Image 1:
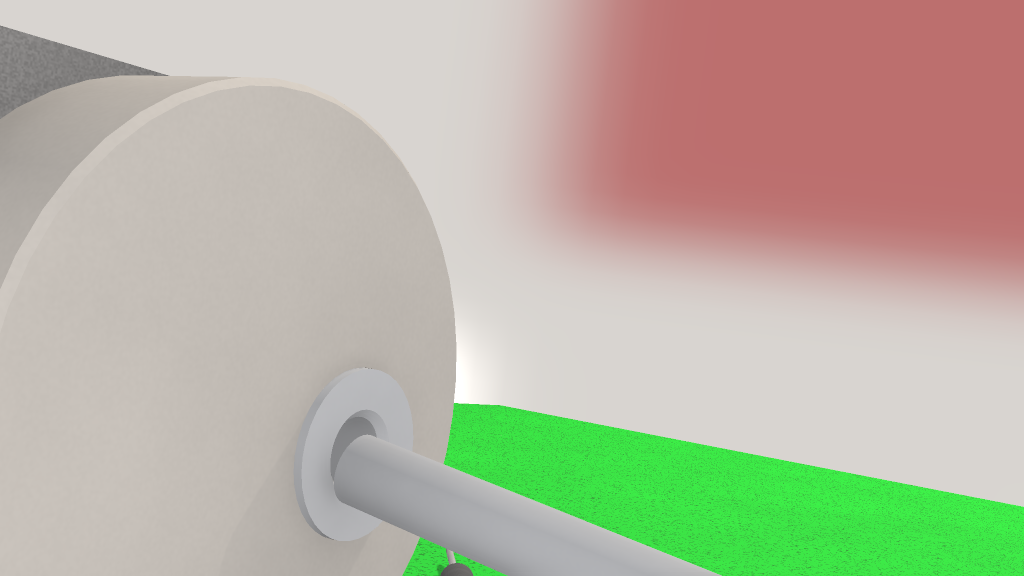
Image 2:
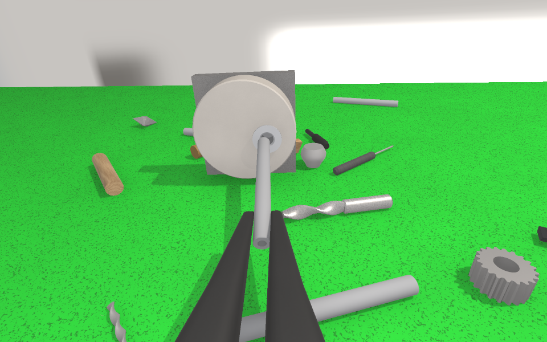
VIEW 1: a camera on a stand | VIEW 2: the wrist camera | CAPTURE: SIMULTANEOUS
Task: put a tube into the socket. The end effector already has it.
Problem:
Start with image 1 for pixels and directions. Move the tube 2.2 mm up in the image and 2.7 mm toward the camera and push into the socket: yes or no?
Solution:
No. That move goes the wrong way. Tilt the tube's back end 8° up in the image and 3° toward the camera, pivoting on its tip. Move the tube 2.2 mm up in the image and 2.7 mm away from the camera. Then push it straight in.
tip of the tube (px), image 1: (358, 469)
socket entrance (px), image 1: (360, 454)
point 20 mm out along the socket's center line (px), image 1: (464, 477)
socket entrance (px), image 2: (267, 139)
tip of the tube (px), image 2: (263, 142)
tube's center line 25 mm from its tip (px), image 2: (263, 157)
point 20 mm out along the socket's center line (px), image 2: (266, 147)
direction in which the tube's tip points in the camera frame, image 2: [-0.02, -0.58, 0.81]
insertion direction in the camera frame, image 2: [0.02, -0.45, 0.89]
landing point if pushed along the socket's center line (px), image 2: (263, 141)
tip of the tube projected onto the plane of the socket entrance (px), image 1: (346, 466)
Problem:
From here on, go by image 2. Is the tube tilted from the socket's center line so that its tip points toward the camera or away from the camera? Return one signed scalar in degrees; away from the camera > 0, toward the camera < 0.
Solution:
-8
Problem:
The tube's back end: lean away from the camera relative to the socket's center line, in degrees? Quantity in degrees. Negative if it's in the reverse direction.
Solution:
+8
